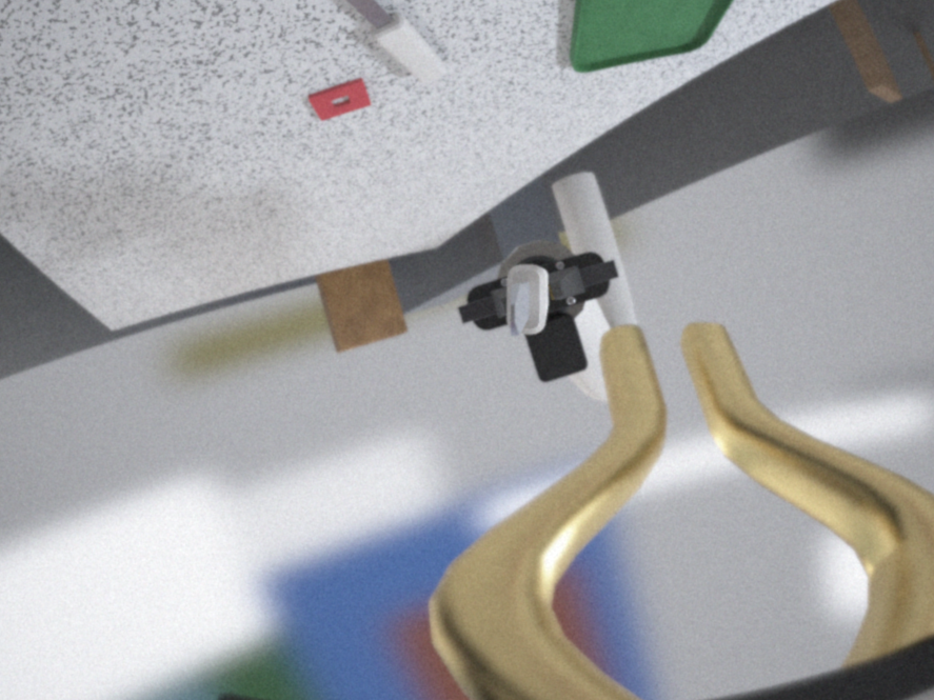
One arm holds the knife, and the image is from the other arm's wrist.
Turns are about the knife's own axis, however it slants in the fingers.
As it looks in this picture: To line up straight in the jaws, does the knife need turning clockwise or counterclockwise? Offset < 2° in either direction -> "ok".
counterclockwise

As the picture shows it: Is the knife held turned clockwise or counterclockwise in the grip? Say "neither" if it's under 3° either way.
clockwise

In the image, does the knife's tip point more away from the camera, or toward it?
toward

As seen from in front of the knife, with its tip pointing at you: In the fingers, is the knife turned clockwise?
yes

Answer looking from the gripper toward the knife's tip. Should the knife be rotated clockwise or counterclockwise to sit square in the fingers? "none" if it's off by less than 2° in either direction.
clockwise
